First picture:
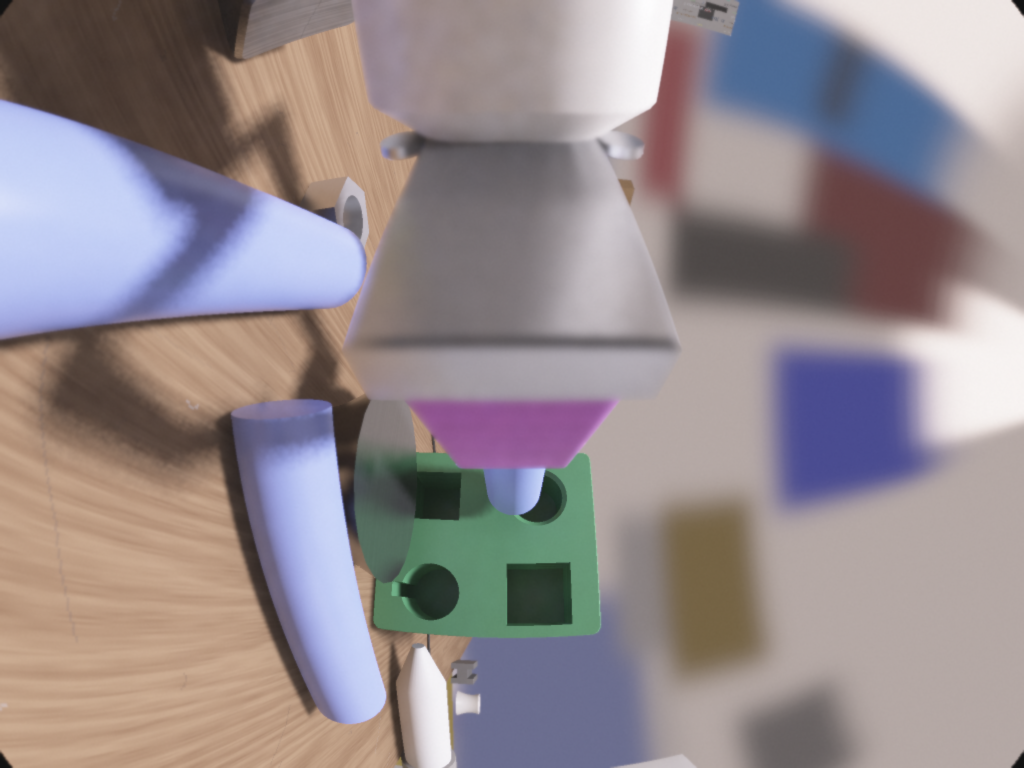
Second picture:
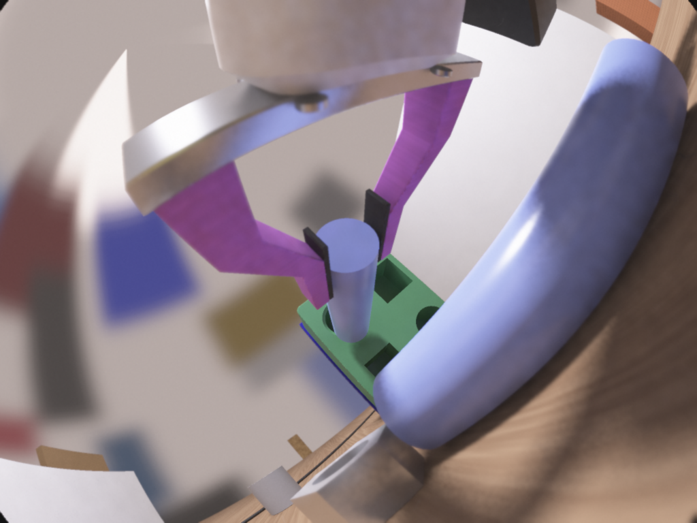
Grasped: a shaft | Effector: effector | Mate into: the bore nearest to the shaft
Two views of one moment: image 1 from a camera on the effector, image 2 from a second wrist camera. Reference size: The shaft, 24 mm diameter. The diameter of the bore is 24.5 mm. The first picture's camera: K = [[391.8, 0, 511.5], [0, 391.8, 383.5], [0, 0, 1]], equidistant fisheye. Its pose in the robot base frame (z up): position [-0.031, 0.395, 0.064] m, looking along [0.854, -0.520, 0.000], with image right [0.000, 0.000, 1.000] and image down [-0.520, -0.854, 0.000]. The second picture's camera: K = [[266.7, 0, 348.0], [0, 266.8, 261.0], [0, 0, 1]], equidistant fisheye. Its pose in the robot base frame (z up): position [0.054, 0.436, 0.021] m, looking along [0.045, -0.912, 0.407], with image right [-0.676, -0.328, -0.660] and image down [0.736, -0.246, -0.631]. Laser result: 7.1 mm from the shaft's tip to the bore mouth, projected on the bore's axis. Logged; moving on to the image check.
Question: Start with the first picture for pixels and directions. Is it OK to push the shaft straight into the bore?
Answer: No. Swing the shaft's tail end 2.1 deg toward the camera, pivoting on its tip. Shift the shaft 11.1 mm right. Then guide it straight in.
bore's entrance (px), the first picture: (537, 496)
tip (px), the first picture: (513, 490)
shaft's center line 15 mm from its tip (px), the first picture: (513, 478)
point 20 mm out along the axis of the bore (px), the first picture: (539, 483)
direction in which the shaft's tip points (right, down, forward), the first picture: [0.00, 0.57, 0.82]
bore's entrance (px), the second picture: (342, 317)
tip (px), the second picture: (351, 325)
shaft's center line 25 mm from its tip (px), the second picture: (350, 312)
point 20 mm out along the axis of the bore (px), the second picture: (341, 306)
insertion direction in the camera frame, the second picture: [0.00, 0.54, 0.84]
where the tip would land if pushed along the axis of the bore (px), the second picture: (351, 329)
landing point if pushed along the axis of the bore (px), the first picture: (513, 494)
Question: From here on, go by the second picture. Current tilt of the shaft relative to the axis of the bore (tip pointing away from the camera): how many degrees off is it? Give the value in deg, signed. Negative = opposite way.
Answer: 1.2
